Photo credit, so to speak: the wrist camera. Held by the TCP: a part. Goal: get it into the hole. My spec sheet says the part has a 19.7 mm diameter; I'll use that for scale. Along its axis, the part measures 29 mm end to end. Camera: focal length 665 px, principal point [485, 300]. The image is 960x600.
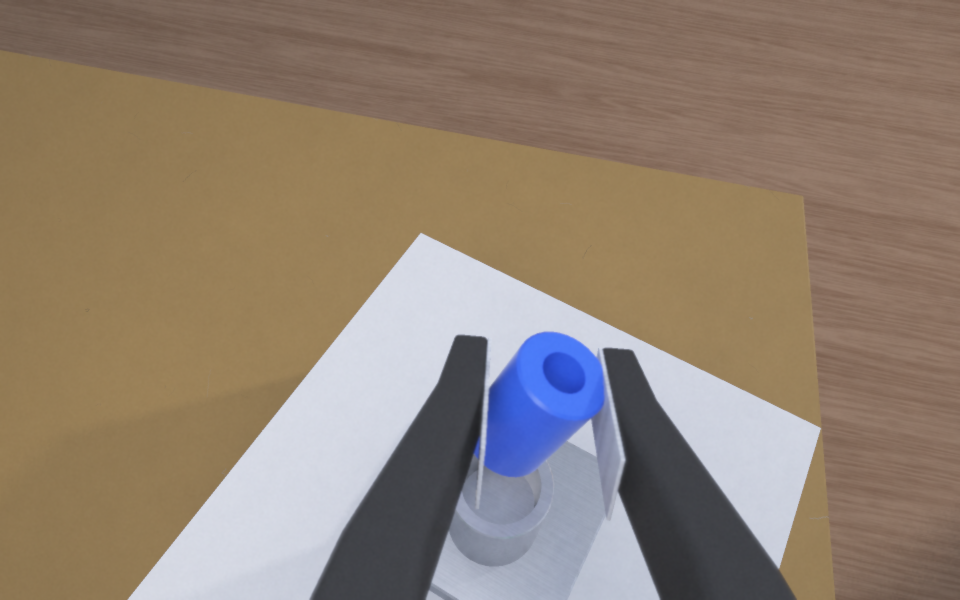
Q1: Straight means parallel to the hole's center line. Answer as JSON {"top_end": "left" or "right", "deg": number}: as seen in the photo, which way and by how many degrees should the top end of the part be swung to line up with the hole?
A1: {"top_end": "left", "deg": 16}
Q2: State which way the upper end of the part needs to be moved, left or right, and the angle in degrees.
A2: Left, 16 degrees
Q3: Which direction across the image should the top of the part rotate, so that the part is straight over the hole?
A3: Left
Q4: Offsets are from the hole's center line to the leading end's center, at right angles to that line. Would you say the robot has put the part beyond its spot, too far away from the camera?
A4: Yes
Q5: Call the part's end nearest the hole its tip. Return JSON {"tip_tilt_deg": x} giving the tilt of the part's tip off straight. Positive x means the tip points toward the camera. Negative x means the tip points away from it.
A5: {"tip_tilt_deg": 9}
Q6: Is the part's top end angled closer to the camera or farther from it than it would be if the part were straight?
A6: It's angled farther from the camera.
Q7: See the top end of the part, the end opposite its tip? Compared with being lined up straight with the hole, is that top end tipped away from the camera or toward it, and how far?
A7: Away from the camera, 9 degrees.
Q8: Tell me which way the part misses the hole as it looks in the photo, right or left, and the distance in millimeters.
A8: Left, 1.1 millimeters
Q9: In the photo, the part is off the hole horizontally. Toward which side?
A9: The left side
